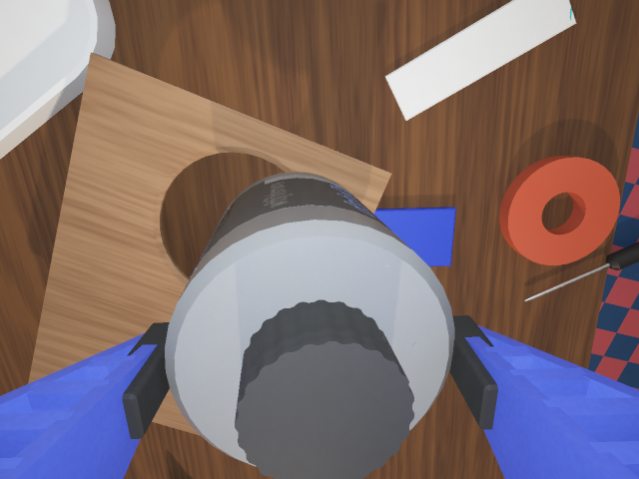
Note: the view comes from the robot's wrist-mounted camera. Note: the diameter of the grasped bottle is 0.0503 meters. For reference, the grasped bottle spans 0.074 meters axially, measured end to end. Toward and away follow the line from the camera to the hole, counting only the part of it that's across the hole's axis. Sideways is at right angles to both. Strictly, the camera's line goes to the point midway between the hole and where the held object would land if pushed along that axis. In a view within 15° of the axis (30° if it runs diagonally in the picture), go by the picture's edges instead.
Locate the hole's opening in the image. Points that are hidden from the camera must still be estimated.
(235, 231)
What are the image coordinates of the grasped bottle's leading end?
(295, 248)
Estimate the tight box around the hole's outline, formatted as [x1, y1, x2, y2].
[158, 152, 312, 301]
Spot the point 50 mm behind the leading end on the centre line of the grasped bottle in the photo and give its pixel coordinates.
(310, 329)
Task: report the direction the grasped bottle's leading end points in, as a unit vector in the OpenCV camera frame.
[-0.12, -0.30, 0.94]
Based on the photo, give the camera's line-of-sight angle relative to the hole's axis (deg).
20 deg
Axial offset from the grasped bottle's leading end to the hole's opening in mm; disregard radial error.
13.3 mm
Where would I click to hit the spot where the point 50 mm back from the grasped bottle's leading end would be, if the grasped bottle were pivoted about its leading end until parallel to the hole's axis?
(284, 330)
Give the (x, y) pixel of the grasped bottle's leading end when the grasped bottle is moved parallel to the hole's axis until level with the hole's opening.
(297, 237)
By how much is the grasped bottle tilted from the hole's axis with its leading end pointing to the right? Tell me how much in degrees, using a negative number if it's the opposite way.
-5
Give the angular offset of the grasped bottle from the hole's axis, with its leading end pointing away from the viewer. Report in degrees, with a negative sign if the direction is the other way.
2
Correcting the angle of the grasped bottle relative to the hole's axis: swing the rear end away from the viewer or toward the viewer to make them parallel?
away
